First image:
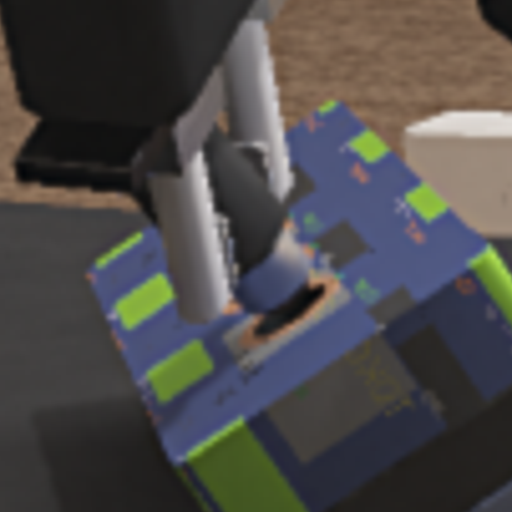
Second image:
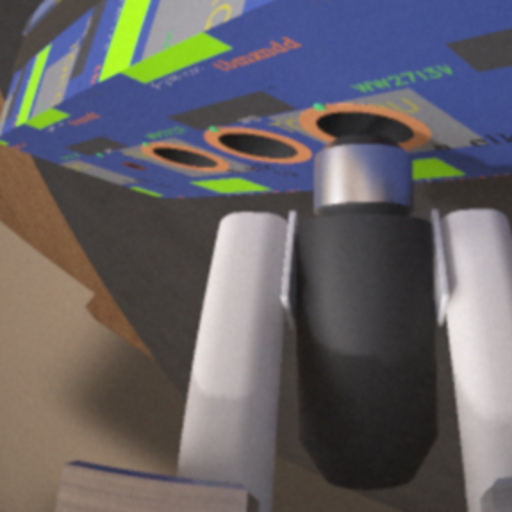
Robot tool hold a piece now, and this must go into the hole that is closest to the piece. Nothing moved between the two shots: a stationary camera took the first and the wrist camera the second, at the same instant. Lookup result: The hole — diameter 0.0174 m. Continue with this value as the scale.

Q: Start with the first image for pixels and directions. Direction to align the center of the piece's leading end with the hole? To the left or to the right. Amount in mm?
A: Left, 1 mm

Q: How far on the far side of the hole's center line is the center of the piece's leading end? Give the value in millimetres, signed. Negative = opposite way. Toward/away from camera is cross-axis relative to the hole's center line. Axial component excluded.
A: -1

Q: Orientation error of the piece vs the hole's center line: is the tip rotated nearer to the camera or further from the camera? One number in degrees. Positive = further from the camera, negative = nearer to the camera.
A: 6

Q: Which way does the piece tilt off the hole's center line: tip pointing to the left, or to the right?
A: Right
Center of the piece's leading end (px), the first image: [285, 295]
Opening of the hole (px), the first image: [289, 311]
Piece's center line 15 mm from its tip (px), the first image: [239, 240]
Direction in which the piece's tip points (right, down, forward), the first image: [0.63, 0.73, 0.25]
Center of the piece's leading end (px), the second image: [363, 145]
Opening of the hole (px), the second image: [364, 129]
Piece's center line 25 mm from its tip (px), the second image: [365, 293]
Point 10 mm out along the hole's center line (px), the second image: [357, 184]
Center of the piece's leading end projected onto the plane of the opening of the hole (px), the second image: [365, 126]
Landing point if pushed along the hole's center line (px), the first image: [295, 309]

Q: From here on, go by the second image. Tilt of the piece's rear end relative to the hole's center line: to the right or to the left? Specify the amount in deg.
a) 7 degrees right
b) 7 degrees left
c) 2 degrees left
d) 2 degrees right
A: a
